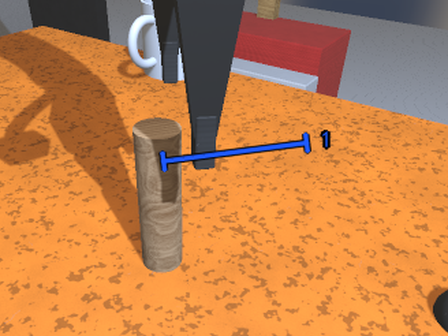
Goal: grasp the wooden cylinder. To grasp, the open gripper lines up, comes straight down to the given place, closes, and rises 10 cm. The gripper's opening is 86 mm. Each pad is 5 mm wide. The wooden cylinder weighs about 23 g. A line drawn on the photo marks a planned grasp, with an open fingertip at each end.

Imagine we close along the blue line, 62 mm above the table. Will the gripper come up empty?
Yes
